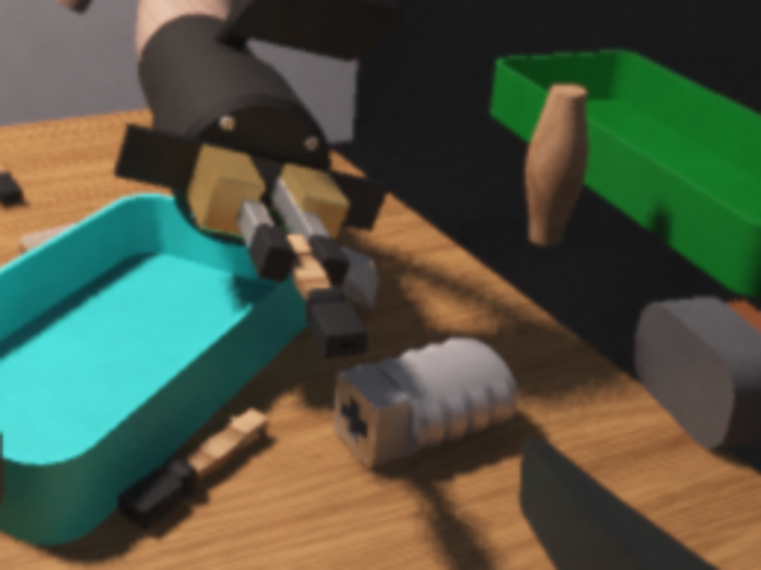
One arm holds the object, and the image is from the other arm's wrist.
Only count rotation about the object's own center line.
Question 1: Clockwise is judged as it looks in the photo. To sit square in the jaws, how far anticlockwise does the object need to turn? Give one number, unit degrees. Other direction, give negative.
-17
